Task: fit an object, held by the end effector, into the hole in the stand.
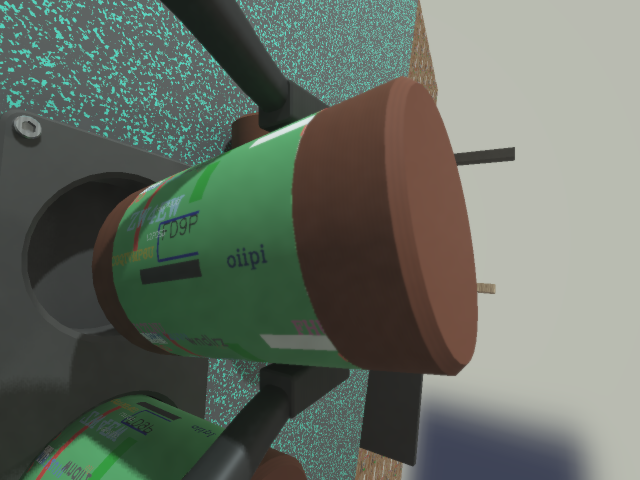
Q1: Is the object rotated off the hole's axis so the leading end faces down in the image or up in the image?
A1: down

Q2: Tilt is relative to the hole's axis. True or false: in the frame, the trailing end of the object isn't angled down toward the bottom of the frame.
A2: True

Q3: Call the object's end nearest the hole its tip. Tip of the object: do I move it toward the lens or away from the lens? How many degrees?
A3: Toward the lens, 5°

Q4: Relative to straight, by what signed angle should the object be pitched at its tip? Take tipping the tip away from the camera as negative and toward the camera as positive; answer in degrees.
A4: +5°

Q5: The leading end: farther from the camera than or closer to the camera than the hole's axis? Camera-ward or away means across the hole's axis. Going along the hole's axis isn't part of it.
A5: farther

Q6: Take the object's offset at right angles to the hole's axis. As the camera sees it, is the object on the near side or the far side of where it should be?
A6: the far side
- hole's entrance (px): [129, 256]
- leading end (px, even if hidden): [183, 266]
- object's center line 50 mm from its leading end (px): [295, 247]
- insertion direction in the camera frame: [-0.87, -0.02, 0.49]
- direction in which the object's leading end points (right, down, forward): [-0.83, 0.15, 0.53]
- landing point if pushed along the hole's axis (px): [139, 263]
